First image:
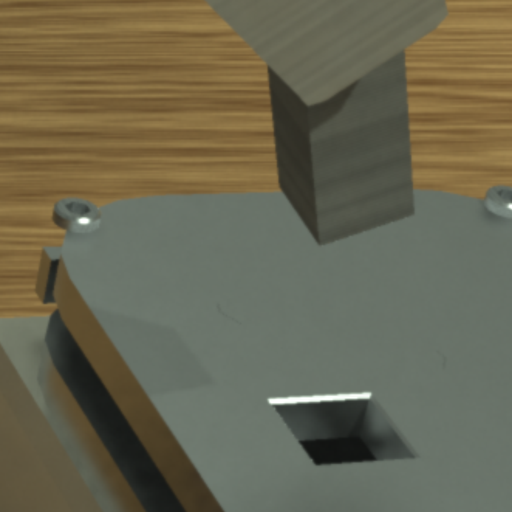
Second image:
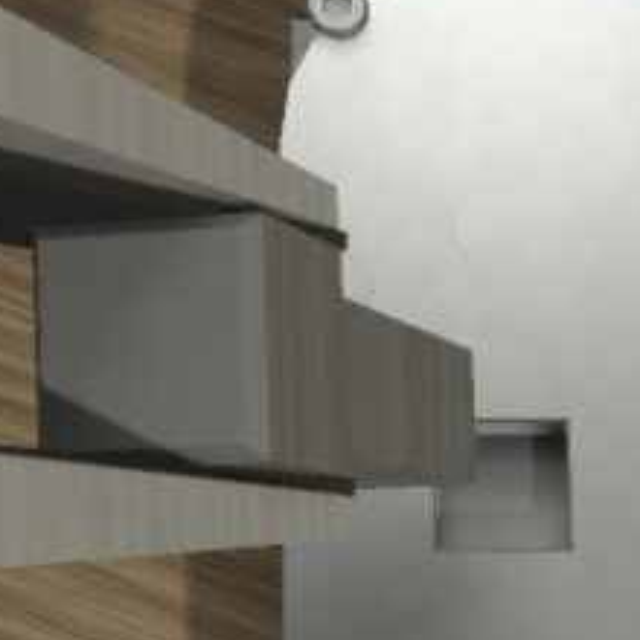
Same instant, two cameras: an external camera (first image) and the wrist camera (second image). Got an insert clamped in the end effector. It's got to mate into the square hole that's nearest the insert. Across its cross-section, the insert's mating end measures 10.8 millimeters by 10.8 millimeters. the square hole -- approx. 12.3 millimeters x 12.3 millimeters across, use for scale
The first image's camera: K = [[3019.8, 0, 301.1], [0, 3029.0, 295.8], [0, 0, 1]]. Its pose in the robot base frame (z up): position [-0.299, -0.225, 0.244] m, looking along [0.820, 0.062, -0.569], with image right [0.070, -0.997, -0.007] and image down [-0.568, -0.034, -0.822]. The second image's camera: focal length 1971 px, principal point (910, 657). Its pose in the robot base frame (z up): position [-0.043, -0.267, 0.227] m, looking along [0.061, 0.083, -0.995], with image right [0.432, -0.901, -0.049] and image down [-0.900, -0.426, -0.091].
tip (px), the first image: (346, 202)
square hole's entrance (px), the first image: (343, 428)
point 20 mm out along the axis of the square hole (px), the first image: (382, 272)
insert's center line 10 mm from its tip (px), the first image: (340, 127)
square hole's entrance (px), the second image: (502, 485)
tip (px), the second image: (412, 420)
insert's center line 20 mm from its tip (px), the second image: (298, 387)
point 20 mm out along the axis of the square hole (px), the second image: (496, 442)
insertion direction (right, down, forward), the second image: [-0.18, 0.10, 0.98]
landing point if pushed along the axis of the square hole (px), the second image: (433, 485)
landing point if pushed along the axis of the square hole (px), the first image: (291, 432)
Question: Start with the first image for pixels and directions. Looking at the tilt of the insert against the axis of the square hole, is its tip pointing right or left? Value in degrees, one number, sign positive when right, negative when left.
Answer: 14
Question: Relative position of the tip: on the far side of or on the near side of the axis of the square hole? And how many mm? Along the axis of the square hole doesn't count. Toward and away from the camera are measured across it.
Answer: 3.4 mm to the near side
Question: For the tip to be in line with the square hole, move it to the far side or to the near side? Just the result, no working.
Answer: far side
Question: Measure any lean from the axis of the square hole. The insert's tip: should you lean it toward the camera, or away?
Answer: toward
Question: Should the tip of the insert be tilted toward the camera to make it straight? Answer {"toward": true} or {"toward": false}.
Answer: {"toward": true}
